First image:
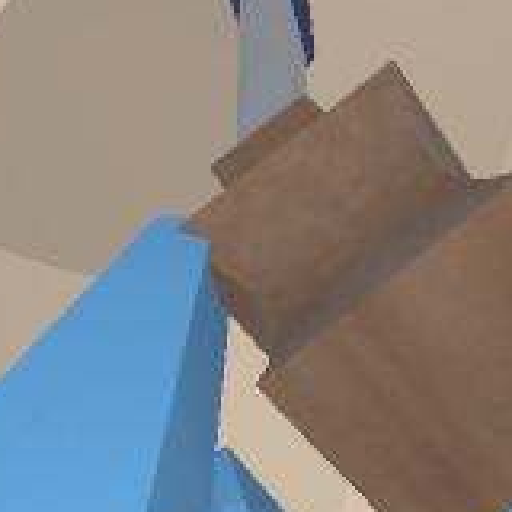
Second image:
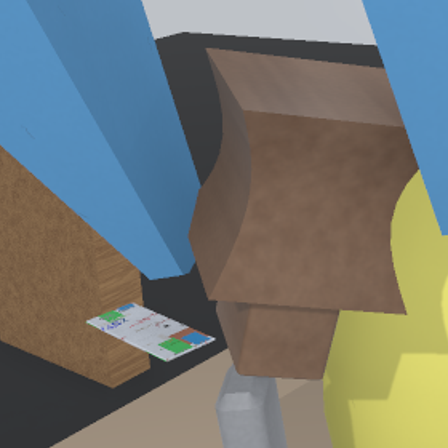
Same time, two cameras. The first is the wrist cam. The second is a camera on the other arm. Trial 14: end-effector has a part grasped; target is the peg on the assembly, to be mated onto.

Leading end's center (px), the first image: (305,193)
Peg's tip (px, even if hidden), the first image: (279,212)
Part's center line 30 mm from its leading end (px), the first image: (440,342)
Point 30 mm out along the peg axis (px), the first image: (289,397)
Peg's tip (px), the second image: (242,374)
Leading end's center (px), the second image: (266,343)
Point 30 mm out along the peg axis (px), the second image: (204,170)
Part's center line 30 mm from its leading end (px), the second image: (310,140)
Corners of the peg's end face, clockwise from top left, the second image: (236,358), (260,356), (249,392), (224,393)
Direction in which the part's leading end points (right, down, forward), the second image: [-0.14, 0.87, 0.47]
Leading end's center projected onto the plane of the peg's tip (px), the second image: (269,361)
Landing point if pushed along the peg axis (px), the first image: (304,178)
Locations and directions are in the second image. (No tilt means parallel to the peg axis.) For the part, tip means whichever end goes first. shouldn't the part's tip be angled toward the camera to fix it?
yes
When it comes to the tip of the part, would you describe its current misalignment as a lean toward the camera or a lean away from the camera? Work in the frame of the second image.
Away
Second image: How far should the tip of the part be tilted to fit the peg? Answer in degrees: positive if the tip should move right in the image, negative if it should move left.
+19°
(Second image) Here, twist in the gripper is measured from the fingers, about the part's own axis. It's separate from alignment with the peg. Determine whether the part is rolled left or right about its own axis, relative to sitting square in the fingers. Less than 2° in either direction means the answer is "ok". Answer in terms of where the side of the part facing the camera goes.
Right
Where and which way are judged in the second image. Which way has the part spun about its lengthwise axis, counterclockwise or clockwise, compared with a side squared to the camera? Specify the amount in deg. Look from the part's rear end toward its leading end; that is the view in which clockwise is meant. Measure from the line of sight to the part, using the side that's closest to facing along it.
Counterclockwise, 17°
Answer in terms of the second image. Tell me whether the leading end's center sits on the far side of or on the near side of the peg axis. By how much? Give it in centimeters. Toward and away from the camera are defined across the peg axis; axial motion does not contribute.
Far side, 0.26 cm
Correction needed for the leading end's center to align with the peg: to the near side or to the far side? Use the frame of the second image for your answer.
Near side
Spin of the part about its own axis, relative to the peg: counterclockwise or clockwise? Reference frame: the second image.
Counterclockwise
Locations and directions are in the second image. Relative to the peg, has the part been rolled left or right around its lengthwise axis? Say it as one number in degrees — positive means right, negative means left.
19
